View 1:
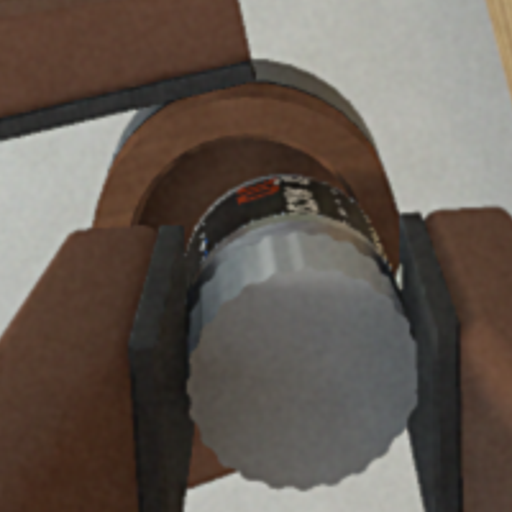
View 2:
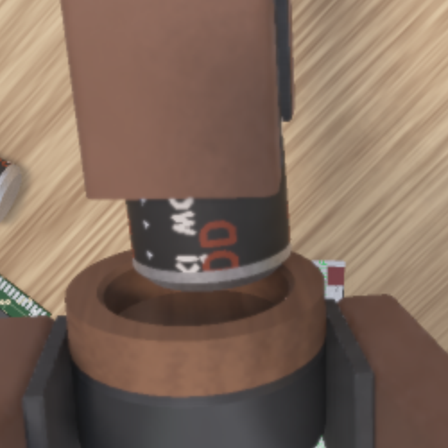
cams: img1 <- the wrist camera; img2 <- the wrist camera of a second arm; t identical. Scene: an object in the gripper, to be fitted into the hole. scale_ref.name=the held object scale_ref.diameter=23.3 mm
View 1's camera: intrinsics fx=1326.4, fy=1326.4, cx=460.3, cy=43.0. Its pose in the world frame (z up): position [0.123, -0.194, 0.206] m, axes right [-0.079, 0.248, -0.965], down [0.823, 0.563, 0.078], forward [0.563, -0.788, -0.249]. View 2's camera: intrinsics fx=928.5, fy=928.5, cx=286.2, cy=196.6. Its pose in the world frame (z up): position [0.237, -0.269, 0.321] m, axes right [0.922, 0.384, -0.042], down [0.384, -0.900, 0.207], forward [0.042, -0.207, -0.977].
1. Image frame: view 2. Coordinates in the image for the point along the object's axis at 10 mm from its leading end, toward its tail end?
(207, 202)
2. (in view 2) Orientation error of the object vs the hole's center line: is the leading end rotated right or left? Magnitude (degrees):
Right, 3 degrees
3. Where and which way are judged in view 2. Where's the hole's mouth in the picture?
(196, 283)
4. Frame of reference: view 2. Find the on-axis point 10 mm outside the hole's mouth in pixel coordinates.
(193, 218)
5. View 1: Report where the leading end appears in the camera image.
(282, 264)
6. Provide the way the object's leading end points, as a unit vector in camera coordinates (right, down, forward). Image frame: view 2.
[0.07, 0.96, 0.27]
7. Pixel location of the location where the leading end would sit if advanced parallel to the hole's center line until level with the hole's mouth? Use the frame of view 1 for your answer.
(282, 261)
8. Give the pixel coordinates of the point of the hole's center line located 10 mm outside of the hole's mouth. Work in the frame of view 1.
(249, 278)
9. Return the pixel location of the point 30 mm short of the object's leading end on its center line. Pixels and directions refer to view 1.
(301, 356)
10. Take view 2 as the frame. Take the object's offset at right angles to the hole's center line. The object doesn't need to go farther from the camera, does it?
No, it doesn't.
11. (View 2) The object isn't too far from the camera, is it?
Yes, it is.
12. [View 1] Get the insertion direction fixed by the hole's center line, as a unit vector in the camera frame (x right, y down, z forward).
[-0.16, -0.20, 0.97]
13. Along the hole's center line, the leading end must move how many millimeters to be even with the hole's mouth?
0.9 mm
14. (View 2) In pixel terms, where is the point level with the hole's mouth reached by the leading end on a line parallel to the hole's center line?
(214, 273)
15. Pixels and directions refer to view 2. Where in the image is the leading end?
(213, 267)
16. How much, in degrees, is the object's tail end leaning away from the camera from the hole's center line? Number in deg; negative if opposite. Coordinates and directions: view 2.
2
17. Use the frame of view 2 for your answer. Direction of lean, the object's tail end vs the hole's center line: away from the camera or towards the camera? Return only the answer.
Away
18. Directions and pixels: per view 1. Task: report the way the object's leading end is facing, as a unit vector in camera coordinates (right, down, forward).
[-0.19, -0.14, 0.97]
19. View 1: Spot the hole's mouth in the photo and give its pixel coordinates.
(248, 247)
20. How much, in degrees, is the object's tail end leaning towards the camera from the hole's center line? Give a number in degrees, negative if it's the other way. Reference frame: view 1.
3
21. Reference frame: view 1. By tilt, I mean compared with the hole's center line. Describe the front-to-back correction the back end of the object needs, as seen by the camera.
Leaning away from the camera
